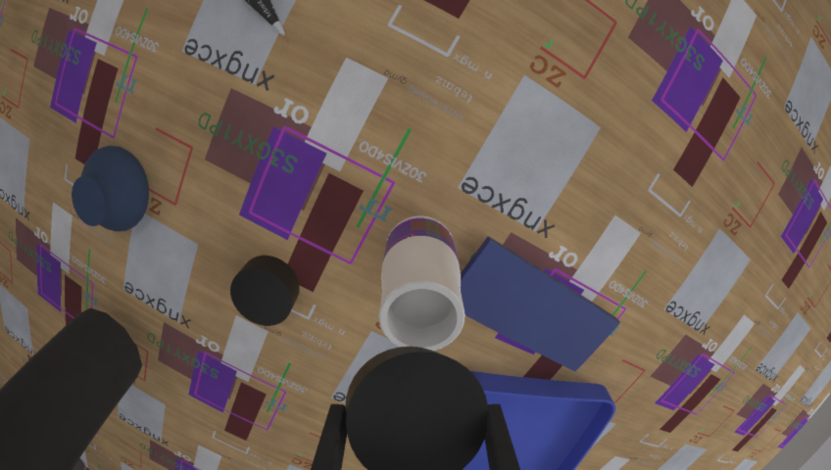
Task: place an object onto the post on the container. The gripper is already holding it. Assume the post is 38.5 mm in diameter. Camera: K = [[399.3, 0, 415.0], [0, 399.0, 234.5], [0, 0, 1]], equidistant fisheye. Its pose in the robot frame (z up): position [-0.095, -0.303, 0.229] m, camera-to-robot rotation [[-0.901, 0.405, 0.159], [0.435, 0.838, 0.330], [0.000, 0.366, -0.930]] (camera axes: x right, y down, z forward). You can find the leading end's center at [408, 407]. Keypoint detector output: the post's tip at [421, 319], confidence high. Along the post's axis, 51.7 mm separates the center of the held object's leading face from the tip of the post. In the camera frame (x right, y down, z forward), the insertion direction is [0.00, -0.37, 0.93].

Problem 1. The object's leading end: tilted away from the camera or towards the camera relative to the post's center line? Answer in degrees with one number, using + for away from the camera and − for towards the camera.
+33

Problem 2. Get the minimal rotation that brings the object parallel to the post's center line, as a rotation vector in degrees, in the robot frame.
[-24, 24, 0]

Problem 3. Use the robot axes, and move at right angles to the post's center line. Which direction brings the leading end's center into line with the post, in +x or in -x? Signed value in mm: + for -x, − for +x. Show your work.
Move right ≈ 5.3 mm, along [-0.90, 0.43, 0.00]
Move away from the camera ≈ -2.3 mm, along [0.43, 0.90, 0.00]
x: 5.3 × -0.9 + -2.3 × 0.43 = -5.8 mm
=> +5.8

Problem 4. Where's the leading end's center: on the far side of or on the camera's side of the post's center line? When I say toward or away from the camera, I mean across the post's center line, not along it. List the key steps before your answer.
Leading end at [408, 407], post at [421, 319]
Gap along the axis ≈ 51.7 mm
Pushed straight on, it lands at [410, 323]
Its miss has a component of 4.3 px away from the camera
Scale that way ≈ 1.84 px/mm
Offset = 4.3 / 1.84 = 2.3 mm
=> far side

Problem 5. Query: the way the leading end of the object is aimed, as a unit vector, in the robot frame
[0.40, 0.40, -0.83]
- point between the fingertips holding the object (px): [415, 418]
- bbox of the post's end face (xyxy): [380, 283, 463, 351]
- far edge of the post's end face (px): [421, 351]
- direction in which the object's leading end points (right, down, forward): [-0.19, 0.19, 0.96]
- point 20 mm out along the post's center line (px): [422, 346]
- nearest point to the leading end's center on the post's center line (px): [424, 402]
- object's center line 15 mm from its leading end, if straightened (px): [407, 440]
